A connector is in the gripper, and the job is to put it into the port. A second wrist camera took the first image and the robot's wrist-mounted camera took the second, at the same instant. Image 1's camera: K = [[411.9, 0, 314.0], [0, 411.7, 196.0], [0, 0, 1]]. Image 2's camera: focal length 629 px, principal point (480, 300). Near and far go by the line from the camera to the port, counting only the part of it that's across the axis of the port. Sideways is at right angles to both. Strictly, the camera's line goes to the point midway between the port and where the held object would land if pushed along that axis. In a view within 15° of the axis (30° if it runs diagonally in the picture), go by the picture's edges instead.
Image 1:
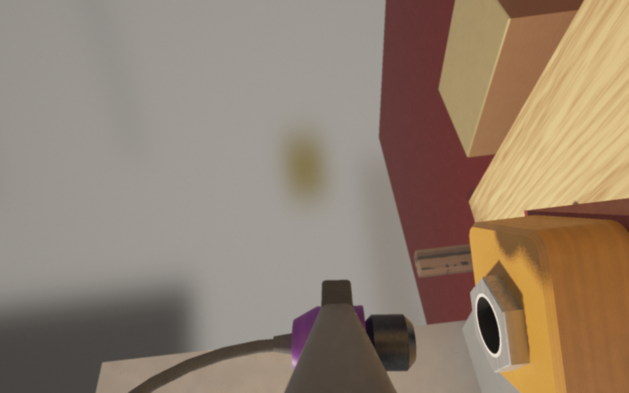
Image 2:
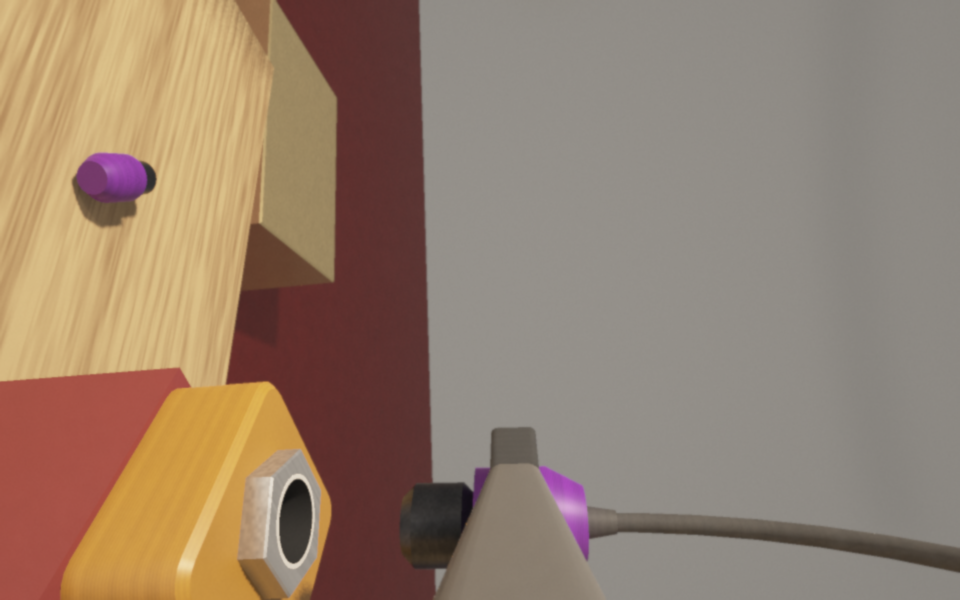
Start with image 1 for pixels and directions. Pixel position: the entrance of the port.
(487, 324)
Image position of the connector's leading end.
(412, 341)
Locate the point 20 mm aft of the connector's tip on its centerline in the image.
(343, 342)
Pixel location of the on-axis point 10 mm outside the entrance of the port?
(454, 328)
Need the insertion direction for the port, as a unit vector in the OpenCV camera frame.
[0.99, -0.12, -0.02]
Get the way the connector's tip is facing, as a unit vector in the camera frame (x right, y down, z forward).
[1.00, -0.03, -0.05]
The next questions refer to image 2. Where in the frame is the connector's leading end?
(404, 525)
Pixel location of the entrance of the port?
(296, 520)
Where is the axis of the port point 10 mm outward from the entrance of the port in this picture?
(343, 518)
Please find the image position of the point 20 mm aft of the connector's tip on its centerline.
(507, 523)
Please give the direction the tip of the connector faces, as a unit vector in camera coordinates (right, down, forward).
[-1.00, 0.03, 0.05]
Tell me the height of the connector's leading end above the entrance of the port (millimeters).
23.3
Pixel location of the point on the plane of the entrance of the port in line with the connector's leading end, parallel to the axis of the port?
(290, 530)
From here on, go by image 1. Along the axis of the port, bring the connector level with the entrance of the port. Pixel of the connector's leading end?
(492, 332)
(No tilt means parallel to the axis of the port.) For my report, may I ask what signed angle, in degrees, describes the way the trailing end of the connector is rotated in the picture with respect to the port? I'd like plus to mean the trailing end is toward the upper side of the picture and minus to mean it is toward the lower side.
+5°
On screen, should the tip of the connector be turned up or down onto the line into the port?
up
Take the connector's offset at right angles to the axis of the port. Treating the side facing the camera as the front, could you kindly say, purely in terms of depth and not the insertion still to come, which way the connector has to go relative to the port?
Toward the back
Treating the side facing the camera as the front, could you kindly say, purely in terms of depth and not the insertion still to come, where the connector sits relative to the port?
In front of it
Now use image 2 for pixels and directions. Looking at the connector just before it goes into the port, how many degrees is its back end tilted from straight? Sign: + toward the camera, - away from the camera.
-5°
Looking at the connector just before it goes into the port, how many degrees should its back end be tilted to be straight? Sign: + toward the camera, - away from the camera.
+5°
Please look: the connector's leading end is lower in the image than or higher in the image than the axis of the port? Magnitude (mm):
1.9 mm lower
